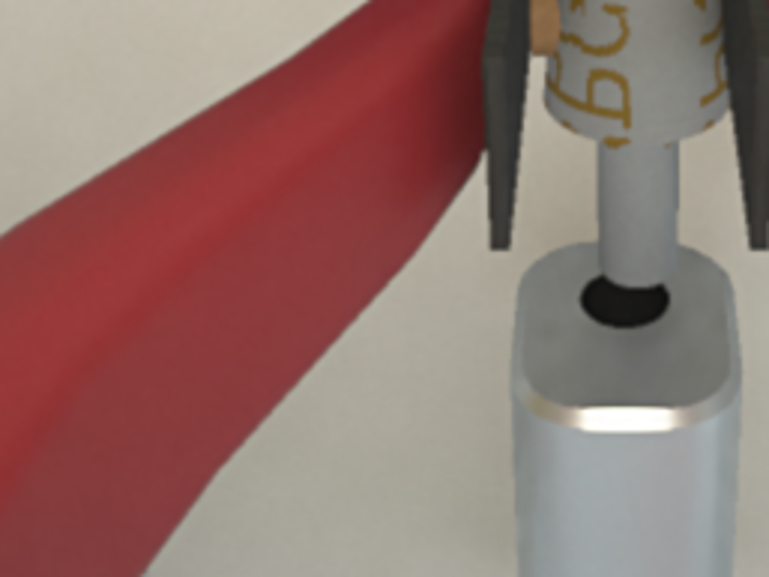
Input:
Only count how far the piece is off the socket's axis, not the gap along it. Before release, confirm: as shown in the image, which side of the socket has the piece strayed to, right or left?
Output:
Right

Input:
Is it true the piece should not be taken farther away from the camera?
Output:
Yes

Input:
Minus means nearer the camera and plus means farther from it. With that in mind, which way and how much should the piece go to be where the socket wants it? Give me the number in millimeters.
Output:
-2.1 mm

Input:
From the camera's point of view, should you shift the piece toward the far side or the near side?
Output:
The near side
